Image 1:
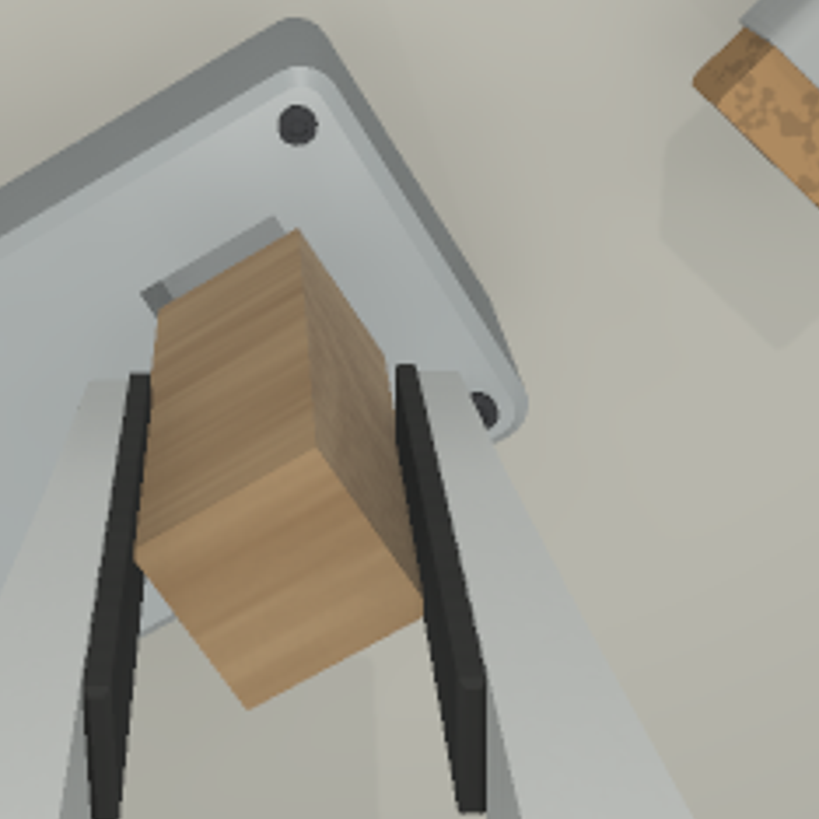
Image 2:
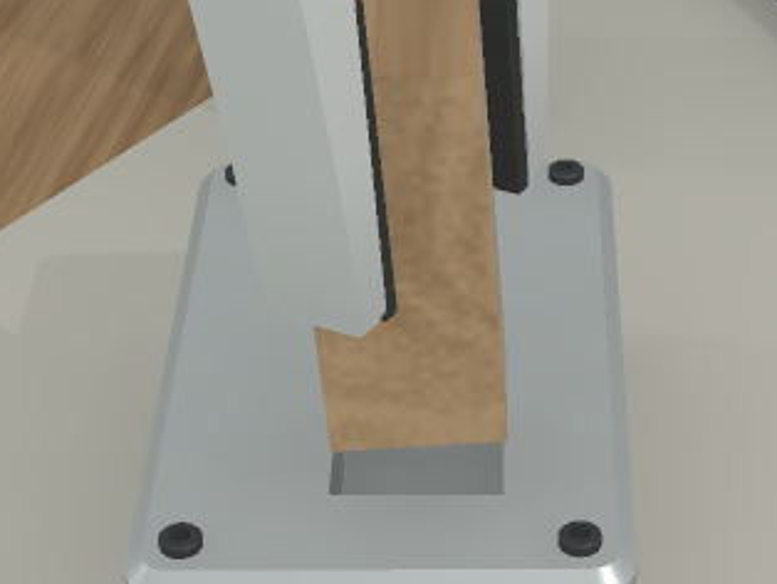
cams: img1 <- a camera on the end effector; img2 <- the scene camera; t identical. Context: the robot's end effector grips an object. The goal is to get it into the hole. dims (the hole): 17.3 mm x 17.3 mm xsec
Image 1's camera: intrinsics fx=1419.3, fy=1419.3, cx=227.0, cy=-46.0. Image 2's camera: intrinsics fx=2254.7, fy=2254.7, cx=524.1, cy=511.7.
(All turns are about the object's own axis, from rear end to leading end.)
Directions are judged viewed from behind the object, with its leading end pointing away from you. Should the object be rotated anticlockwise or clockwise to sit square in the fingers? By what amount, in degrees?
Clockwise, 31 deg
